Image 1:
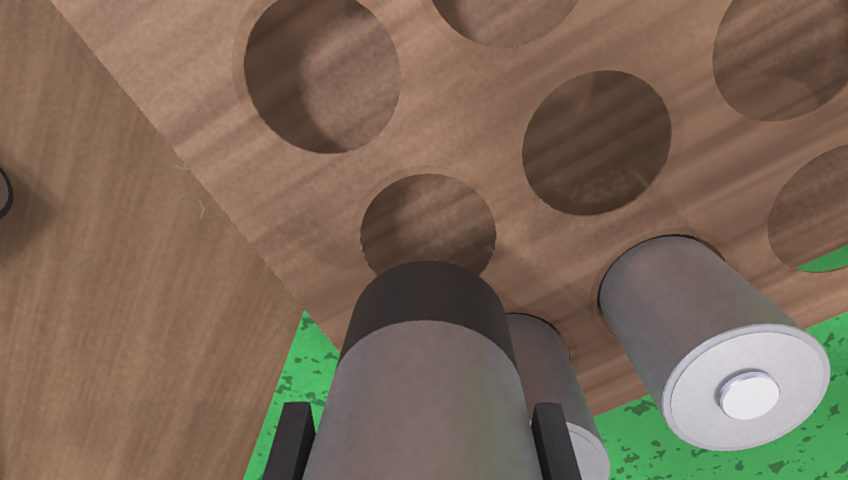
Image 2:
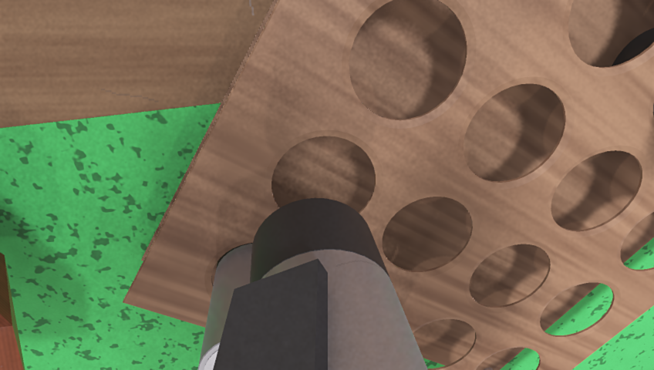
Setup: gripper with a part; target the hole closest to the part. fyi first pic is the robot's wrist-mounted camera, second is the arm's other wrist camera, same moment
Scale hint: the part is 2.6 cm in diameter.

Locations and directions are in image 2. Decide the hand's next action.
Move the part 5.6 mm right and 1.8 mm toward the camera. Then guide it straight in.
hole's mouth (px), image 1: (428, 240)
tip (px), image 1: (428, 329)
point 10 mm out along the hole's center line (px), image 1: (428, 263)
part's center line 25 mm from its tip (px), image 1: (424, 443)
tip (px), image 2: (313, 249)
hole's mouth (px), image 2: (324, 186)
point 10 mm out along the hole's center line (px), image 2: (329, 206)
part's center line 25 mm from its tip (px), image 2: (328, 343)
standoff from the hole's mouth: 22.8 mm
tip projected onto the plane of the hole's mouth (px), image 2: (305, 196)
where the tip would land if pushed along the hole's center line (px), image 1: (428, 266)
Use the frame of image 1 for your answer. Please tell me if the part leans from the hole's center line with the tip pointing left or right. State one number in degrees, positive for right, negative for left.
2
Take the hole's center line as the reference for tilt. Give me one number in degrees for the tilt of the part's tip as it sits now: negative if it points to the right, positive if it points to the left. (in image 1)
-2°
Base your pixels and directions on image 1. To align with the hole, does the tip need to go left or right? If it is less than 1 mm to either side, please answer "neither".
neither
